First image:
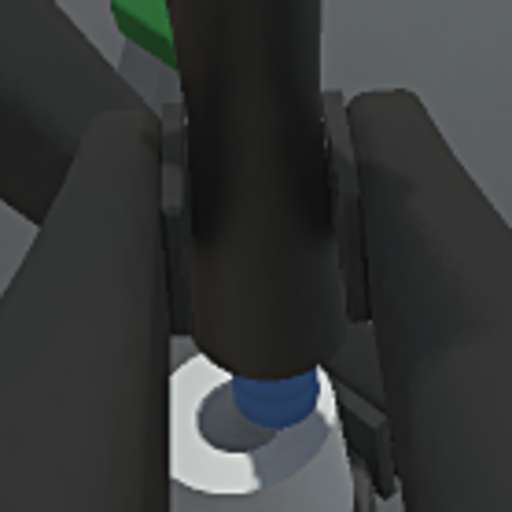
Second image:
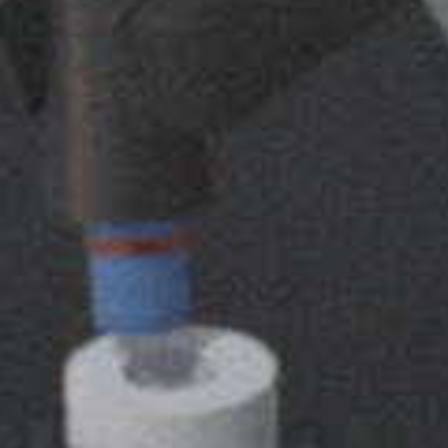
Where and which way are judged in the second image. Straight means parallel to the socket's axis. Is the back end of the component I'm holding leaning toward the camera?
No.
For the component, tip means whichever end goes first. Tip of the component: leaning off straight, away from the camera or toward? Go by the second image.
Toward
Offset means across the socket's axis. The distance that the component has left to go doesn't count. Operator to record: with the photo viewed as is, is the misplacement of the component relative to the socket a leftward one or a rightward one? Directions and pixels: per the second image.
Leftward
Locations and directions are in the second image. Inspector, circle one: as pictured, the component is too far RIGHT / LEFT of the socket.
Left
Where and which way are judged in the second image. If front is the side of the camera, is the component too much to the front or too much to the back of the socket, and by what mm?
Too much to the back, 2.6 mm.
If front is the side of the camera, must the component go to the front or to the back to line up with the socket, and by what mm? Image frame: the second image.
To the front, 2.6 mm.
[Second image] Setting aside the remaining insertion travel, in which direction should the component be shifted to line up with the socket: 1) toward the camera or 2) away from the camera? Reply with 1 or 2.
1
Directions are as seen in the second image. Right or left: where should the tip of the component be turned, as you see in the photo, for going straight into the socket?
left
